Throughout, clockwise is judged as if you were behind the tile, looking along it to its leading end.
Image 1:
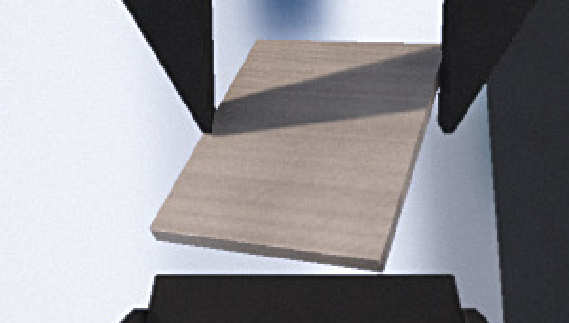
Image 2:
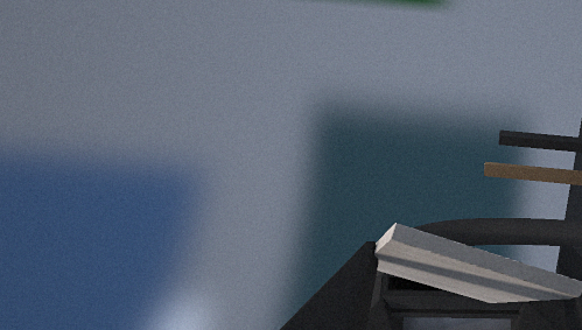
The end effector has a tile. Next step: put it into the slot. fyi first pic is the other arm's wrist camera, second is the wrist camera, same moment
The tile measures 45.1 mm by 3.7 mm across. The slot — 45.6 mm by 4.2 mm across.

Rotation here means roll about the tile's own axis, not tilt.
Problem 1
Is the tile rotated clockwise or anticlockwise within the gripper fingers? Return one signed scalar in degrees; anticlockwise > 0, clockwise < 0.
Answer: -13
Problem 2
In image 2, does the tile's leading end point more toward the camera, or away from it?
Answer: Away
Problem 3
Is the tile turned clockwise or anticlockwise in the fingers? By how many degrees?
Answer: Clockwise, 13°
